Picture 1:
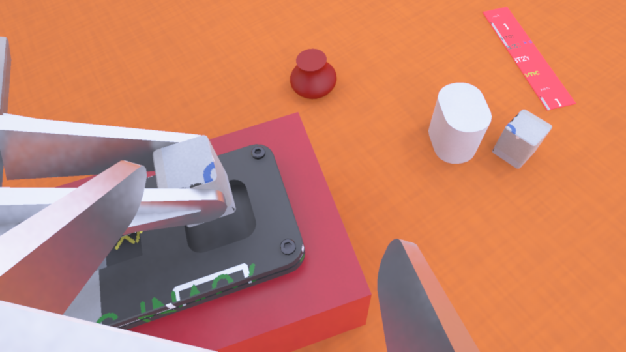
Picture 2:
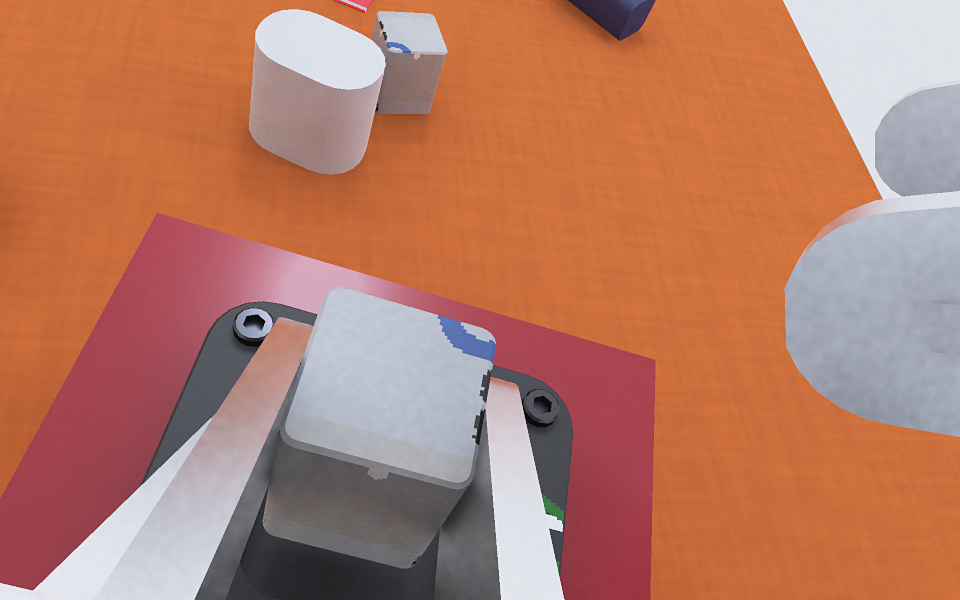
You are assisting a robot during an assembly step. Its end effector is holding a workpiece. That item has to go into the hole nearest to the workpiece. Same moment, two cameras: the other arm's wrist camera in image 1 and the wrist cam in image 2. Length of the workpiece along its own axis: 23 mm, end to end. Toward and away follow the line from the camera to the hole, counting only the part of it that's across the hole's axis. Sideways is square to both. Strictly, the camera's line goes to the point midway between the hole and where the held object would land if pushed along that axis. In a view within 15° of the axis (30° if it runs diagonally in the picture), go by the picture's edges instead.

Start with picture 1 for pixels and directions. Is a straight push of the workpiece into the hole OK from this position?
Yes. It's lined up and straight, so guide it straight in.
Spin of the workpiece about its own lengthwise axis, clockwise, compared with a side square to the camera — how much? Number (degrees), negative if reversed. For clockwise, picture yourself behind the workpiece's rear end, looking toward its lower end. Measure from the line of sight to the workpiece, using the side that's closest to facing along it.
+18.1
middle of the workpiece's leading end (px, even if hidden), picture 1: [207, 199]
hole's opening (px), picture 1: [217, 214]
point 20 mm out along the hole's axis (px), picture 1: [200, 188]
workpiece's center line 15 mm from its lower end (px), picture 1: [192, 177]
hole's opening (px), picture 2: [360, 509]
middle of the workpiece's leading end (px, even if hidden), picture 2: [357, 479]
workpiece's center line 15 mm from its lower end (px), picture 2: [380, 420]
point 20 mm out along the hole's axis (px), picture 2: [391, 439]
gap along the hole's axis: 9.6 mm
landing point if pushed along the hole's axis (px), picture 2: [345, 510]
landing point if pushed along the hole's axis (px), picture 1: [215, 210]
